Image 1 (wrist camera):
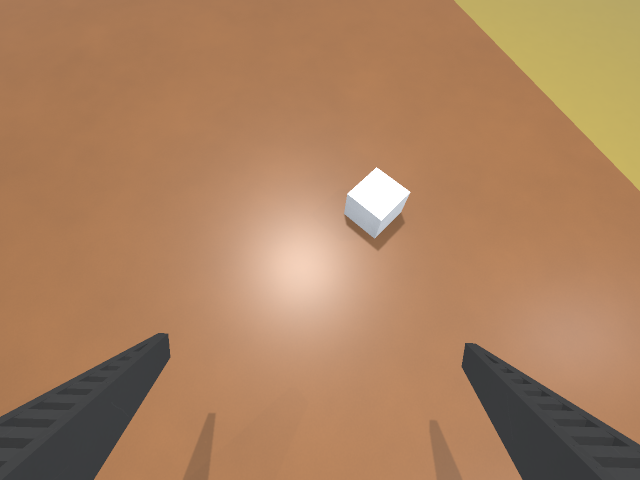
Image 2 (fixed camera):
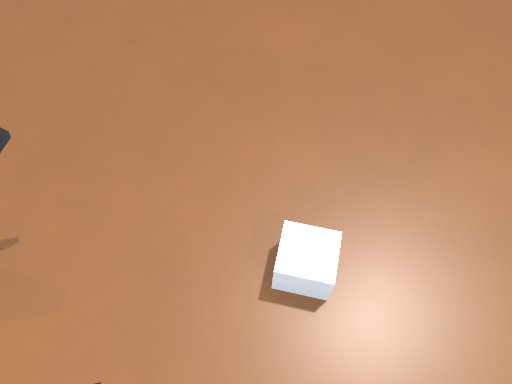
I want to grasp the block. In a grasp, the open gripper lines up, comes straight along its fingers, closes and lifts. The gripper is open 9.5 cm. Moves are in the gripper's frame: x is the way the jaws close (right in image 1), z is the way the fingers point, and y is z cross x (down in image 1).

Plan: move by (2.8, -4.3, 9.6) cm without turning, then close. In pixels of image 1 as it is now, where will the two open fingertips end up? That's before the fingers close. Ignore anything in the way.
(288, 187) and (453, 192)

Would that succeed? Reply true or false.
true
